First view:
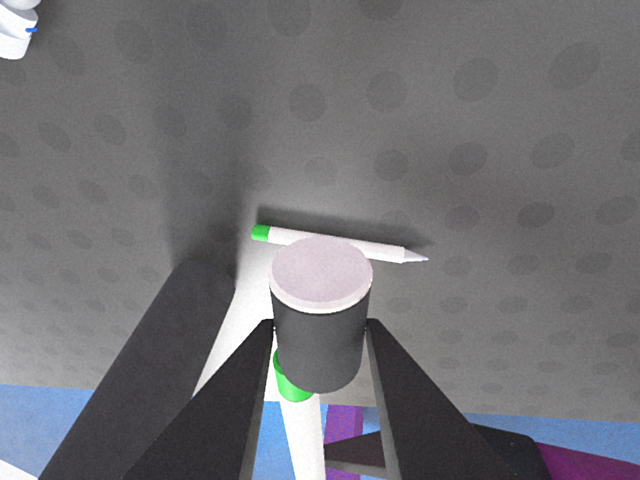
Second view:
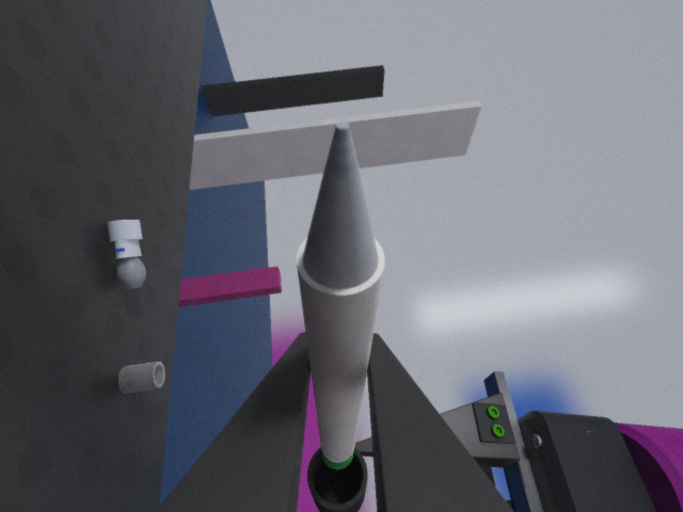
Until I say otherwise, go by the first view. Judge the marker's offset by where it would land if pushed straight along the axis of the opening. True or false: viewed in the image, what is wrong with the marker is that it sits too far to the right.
False
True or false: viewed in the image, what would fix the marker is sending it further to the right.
True
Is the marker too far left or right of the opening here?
left
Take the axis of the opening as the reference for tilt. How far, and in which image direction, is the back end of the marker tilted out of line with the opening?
2.3° to the right
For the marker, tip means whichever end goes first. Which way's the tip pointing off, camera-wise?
Away from the camera.
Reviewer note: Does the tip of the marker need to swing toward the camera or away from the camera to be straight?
The tip needs to swing 1.7° toward the camera.
